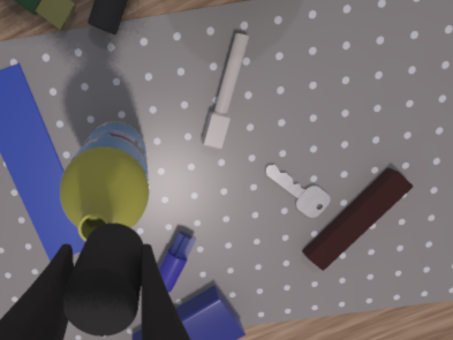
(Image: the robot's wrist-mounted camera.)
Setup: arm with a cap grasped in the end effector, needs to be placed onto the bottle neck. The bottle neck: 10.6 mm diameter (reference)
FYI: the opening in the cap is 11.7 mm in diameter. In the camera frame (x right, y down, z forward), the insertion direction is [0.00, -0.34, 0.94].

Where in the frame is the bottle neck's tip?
(94, 229)

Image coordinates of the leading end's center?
(114, 250)

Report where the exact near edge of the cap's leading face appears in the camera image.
(120, 223)

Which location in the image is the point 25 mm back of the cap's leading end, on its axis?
(101, 297)

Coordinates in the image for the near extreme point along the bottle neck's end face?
(97, 214)

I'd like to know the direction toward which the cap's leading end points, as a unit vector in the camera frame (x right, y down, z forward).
[0.06, -0.34, 0.94]

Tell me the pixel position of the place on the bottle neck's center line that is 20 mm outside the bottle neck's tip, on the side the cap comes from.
(87, 255)

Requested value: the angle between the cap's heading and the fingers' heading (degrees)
4°

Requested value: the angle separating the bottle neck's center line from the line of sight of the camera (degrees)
22°

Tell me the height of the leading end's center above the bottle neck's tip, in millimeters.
21 mm

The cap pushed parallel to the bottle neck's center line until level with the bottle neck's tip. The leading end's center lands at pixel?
(118, 223)

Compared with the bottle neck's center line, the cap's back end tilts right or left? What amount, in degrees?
left, 3°

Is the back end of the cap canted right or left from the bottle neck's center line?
left

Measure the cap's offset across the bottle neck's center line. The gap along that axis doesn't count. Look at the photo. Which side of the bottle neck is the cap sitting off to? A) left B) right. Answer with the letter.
B

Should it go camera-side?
No.

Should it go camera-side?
No.

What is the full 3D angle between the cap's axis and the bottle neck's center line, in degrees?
4°
